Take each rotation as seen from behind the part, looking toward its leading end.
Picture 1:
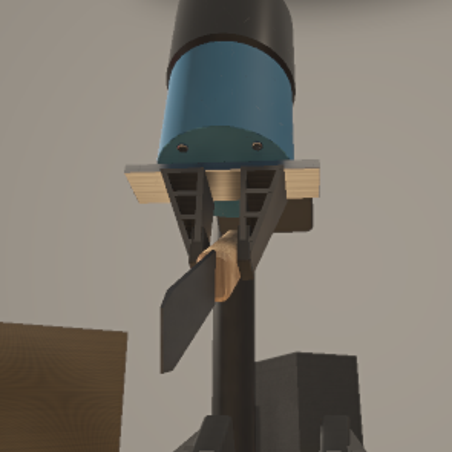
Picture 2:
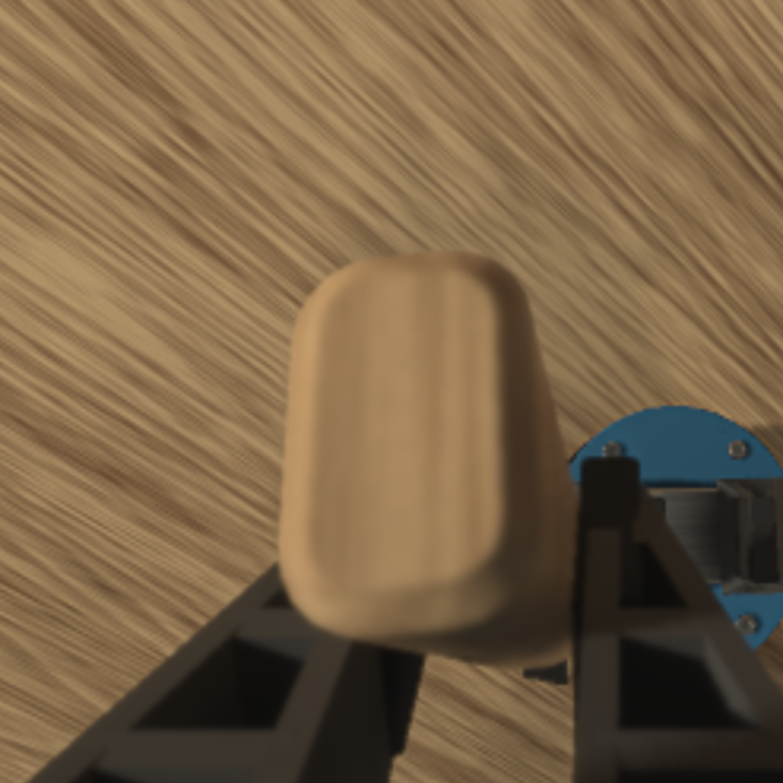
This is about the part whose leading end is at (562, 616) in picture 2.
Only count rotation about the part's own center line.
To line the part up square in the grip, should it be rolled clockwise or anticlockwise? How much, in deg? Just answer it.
6 deg clockwise
